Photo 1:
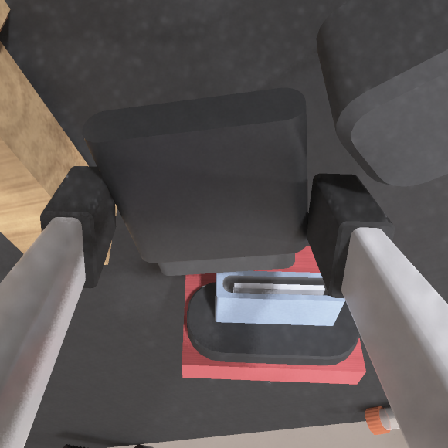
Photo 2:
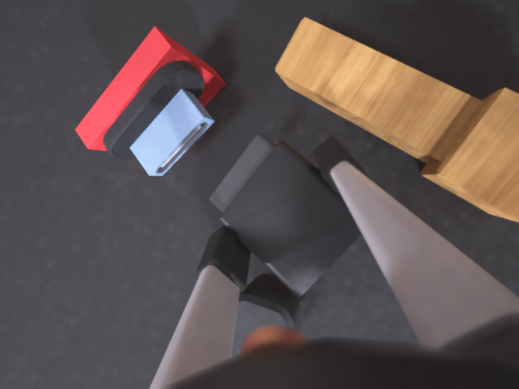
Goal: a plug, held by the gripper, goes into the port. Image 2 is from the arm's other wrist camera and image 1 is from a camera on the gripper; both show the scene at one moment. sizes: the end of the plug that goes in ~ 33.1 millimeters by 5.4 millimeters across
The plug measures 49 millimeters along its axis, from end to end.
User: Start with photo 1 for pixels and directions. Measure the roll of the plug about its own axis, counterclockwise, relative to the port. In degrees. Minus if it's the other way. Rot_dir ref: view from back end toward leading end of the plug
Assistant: 0.1
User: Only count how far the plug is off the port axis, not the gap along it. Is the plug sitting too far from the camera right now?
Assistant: No
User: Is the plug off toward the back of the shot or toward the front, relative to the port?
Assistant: Toward the front
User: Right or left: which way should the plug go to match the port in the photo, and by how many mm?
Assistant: Right, 14.9 mm
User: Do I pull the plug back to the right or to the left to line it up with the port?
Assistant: right
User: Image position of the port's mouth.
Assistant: (279, 285)
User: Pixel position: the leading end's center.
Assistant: (226, 263)
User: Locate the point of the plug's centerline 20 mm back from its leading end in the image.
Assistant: (214, 214)
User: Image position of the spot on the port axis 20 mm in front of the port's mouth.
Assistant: (289, 248)
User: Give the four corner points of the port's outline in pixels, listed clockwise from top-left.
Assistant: (223, 275), (334, 278), (338, 295), (223, 292)
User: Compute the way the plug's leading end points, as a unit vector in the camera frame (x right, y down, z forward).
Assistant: [0.20, 0.64, 0.74]
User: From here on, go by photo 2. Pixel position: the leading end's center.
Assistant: (234, 167)
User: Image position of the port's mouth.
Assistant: (181, 148)
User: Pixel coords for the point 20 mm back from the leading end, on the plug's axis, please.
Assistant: (273, 202)
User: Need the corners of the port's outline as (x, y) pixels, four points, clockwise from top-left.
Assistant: (203, 121), (210, 123), (162, 173), (154, 173)
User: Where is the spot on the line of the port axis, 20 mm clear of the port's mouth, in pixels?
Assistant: (207, 184)
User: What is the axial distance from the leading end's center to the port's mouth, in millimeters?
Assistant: 25.6
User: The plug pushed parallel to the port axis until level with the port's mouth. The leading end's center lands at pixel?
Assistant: (196, 117)
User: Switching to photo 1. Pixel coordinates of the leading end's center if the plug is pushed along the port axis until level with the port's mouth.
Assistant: (222, 310)
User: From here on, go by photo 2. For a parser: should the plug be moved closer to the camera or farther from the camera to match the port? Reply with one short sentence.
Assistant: It should be moved farther from the camera.
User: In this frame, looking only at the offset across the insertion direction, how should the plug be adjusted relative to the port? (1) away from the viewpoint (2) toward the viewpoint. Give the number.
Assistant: 1
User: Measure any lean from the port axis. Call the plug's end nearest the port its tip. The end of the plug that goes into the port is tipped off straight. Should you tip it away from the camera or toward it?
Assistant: toward
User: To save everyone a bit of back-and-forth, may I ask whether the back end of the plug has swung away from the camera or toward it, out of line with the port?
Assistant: Toward
